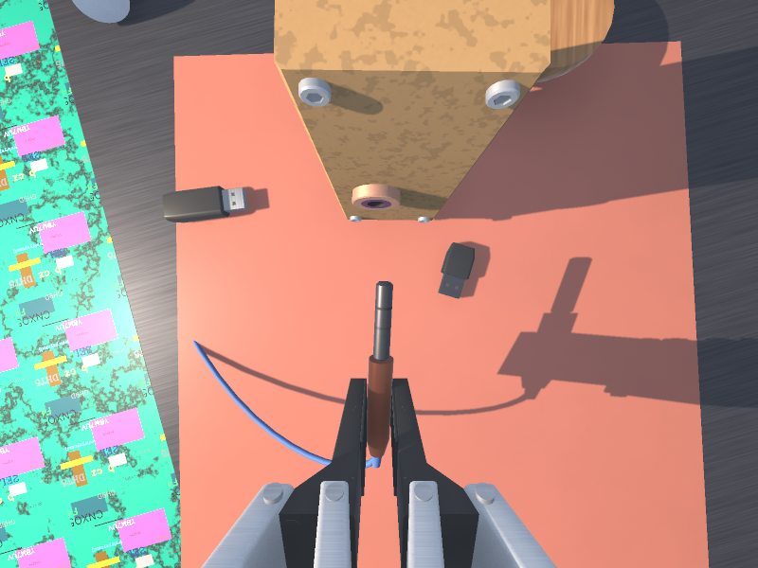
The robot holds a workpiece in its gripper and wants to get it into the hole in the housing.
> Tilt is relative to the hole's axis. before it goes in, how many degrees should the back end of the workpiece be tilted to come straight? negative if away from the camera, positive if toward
+11°
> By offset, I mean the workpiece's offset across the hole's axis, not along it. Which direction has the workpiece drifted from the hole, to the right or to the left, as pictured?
It has drifted to the right.
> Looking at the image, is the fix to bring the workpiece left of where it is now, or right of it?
The fix is to bring it left.
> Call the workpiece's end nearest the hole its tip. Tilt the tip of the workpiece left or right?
Left
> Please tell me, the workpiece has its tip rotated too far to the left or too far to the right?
Too far to the right.
